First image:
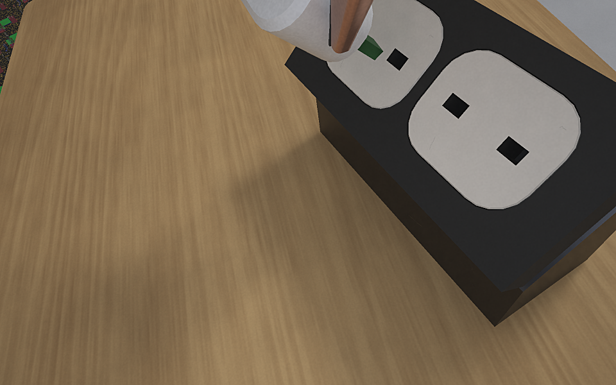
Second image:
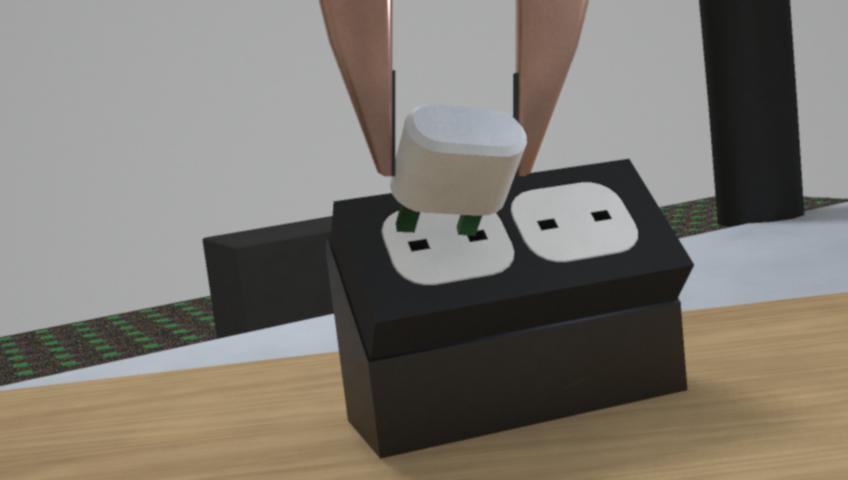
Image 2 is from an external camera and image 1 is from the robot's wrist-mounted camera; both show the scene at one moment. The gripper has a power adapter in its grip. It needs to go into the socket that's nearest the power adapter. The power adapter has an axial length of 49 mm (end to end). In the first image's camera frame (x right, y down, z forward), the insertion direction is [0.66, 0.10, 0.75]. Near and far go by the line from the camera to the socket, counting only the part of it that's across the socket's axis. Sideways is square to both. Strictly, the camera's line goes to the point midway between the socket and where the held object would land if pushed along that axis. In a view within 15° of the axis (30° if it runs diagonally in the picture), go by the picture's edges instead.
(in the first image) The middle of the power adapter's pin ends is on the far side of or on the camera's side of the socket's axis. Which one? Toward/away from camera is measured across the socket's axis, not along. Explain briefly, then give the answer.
The first image: tip at [358, 28], socket at [377, 43]
The second image: tip at [435, 230], socket at [448, 240]
Let g be the gap along the axis, d the offset away from the first image's camera, and s the offset downward in the first image
s ≈ -0.5 mm
In the first image it looks 8.4 mm out along the axis: 0.64 g + 0.77 d = 8.4
In the second image it looks 2.4 mm out along the axis: 0.67 g - 0.37 d - 0.64 s = 2.4
Solving: g = 6.3 mm, d = 5.7 mm
Answer: Far side
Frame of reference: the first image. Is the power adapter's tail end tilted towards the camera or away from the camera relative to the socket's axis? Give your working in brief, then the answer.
Tip at [358, 28]
20 mm back along its center line: [325, 6]
If it were straight, that would be at [321, 3]
The difference has a component of 4.0 px towards the camera
At about 2.19 px/mm, that's 4.0 / 2.19 = 1.8 mm
Its tail end leans asin(1.8 / 20) = 5° that way, so its tip points away from the camera
Answer: Towards
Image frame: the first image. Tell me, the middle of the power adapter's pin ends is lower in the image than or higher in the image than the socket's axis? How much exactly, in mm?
Higher, 0.5 mm
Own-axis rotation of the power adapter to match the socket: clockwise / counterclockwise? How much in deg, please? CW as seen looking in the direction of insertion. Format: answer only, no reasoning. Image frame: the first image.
Counterclockwise, 11°
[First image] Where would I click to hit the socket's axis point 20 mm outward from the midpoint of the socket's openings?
[343, 20]
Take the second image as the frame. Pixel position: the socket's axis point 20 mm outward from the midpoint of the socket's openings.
[456, 202]
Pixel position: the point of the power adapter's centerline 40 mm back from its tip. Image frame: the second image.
[461, 146]
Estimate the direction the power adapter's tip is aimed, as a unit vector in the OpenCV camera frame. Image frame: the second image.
[-0.20, 0.67, 0.71]
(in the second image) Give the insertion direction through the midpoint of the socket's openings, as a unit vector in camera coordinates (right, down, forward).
[-0.12, 0.66, 0.74]
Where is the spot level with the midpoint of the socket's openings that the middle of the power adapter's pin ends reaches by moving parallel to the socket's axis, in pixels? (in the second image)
[433, 242]
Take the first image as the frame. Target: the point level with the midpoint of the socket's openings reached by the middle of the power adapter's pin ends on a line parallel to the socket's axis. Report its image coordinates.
[368, 35]
